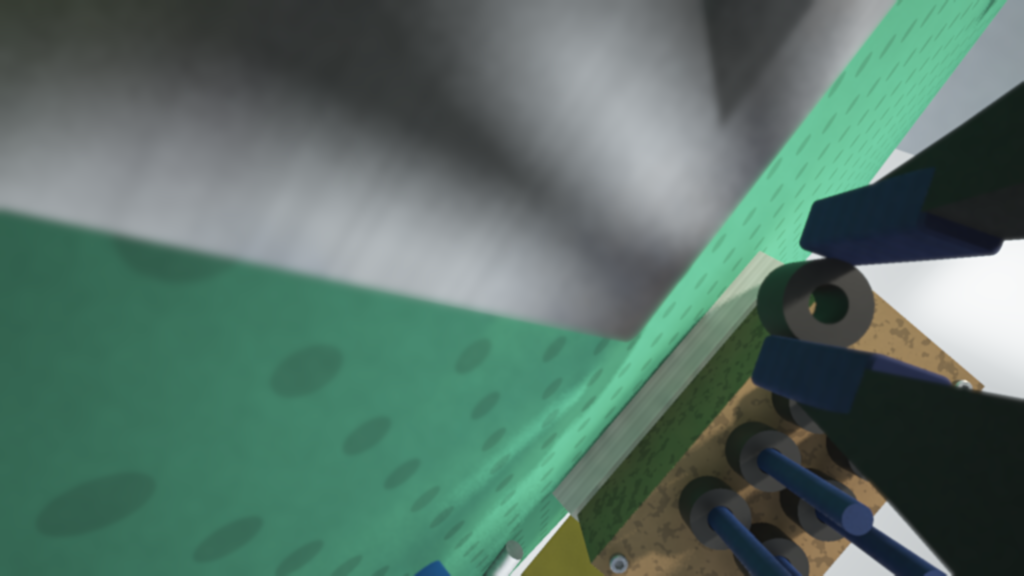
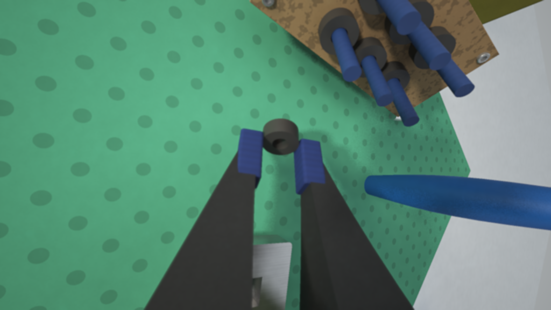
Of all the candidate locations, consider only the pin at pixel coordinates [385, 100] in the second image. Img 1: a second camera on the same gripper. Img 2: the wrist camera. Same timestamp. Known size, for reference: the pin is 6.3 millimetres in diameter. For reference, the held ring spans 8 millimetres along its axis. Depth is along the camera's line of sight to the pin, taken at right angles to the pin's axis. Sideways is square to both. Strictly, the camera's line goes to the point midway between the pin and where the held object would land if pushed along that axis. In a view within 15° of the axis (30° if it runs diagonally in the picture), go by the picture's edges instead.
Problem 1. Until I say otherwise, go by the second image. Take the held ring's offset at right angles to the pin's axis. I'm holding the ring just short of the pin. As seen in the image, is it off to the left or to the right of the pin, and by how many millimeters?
To the left, 44.5 mm

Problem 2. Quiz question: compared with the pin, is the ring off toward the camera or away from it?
Away from it

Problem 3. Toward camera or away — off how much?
2.1 mm away from the camera.
